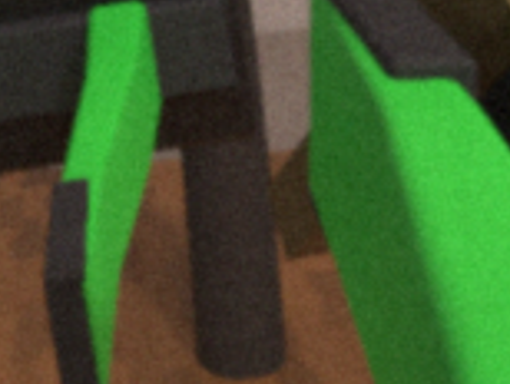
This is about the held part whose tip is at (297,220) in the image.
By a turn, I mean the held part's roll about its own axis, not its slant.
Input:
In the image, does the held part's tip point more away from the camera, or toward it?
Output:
away

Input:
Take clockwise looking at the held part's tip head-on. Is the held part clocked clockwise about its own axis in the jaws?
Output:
yes
